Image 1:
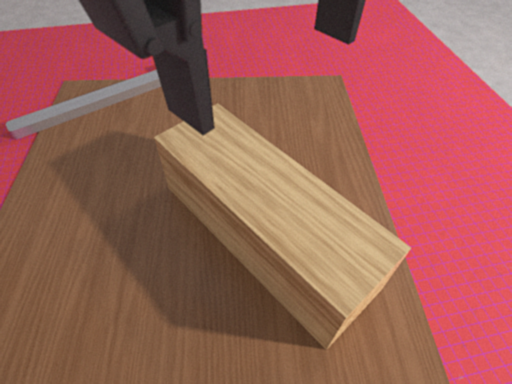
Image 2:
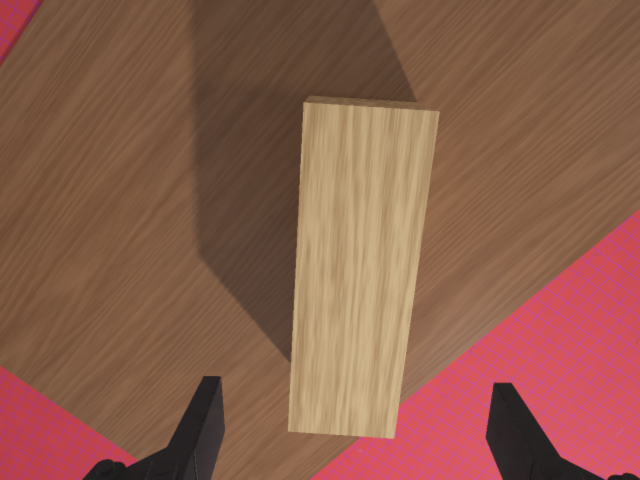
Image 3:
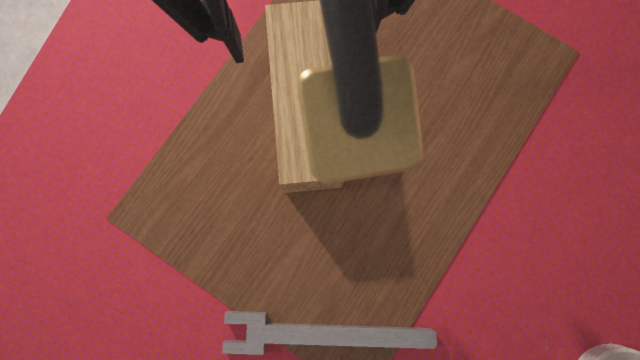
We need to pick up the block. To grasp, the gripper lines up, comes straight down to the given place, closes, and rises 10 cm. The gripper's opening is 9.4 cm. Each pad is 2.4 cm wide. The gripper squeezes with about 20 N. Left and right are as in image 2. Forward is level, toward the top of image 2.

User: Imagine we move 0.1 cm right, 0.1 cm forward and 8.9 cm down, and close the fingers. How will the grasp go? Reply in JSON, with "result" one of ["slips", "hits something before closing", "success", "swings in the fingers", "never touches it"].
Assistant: {"result": "never touches it"}
